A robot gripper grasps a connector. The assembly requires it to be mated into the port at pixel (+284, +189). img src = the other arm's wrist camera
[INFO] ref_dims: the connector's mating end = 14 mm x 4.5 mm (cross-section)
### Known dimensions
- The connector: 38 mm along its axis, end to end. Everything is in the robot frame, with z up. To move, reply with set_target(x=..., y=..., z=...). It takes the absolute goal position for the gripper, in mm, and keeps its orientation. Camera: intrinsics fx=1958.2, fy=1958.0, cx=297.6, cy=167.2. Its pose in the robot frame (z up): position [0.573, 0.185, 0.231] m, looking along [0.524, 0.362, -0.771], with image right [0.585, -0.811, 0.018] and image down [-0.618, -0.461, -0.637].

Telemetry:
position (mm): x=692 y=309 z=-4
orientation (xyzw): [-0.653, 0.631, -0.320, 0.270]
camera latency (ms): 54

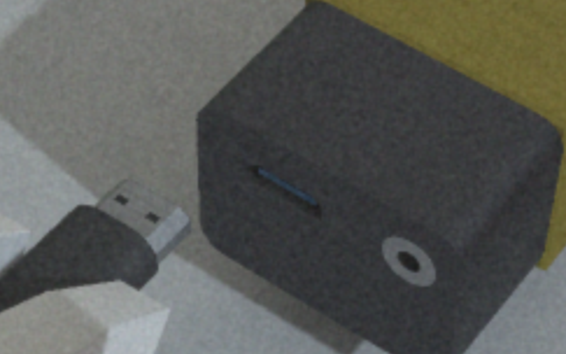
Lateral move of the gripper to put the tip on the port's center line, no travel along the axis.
set_target(x=692, y=295, z=-4)
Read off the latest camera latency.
54 ms
